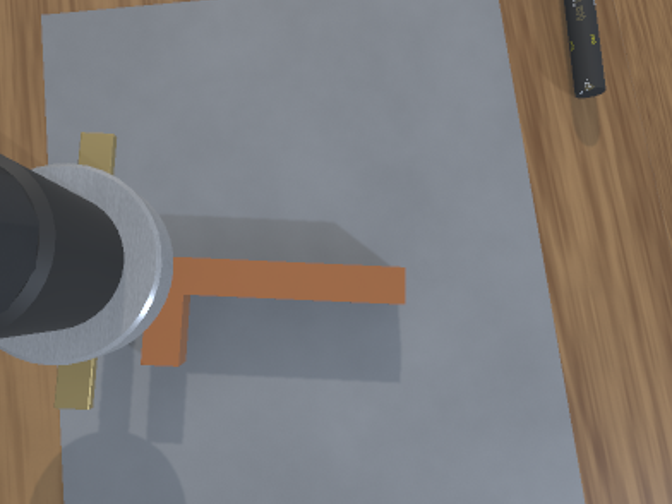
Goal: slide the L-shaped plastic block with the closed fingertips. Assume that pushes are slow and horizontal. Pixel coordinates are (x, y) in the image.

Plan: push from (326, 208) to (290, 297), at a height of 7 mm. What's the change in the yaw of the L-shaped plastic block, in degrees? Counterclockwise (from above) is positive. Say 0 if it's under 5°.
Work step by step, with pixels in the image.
In the image, it goes mostly down.
The center of mass is at (253, 290).
The push's line passes right of the center of mass.
Pushing down, right of the center of mass, turns it clockwise.
Answer: -23
